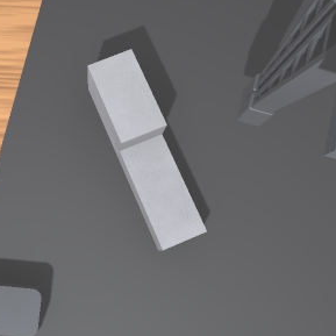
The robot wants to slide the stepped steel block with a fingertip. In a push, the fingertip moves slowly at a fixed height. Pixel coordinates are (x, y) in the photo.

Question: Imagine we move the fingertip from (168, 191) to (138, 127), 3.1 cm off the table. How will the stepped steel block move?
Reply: It slides along with almost no turn.
